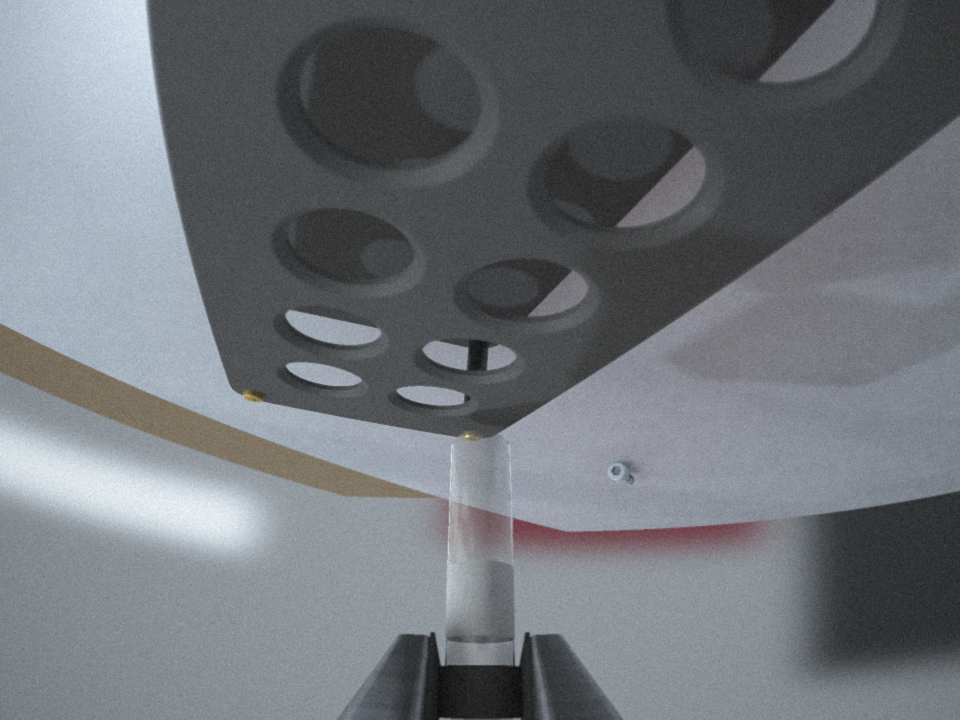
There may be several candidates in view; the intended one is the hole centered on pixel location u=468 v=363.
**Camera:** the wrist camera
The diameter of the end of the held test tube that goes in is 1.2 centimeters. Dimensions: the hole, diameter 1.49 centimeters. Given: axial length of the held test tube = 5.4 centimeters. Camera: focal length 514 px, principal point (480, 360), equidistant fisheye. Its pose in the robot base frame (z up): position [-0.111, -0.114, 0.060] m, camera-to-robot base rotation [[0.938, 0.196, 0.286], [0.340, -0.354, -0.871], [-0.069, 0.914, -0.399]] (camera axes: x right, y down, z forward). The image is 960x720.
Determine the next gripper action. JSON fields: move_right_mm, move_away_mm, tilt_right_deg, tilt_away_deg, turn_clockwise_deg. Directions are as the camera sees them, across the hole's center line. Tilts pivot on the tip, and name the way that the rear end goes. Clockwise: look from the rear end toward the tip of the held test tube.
{"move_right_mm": -3.2, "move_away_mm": -29.3, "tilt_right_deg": -3, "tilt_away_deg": 15, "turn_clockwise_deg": 0}
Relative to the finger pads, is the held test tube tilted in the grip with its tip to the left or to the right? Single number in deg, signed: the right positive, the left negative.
0
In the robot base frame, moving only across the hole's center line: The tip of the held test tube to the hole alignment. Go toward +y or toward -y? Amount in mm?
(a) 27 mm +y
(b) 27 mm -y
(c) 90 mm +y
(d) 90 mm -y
a
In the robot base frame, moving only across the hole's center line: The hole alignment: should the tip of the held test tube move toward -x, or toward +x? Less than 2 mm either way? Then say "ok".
-x
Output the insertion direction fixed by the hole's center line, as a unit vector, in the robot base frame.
[0.00, 0.00, -1.00]
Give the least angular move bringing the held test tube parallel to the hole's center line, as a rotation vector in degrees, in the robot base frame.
[15, 2, 0]
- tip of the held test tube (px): (480, 443)
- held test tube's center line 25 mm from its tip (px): (480, 561)
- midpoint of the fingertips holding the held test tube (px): (479, 652)
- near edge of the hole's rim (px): (469, 343)
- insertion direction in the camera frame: [0.07, -0.91, 0.40]
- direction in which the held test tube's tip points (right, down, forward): [0.00, -0.79, 0.62]
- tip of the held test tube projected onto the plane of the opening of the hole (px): (482, 419)
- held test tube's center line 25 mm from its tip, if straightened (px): (472, 566)
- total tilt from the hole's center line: 15 degrees
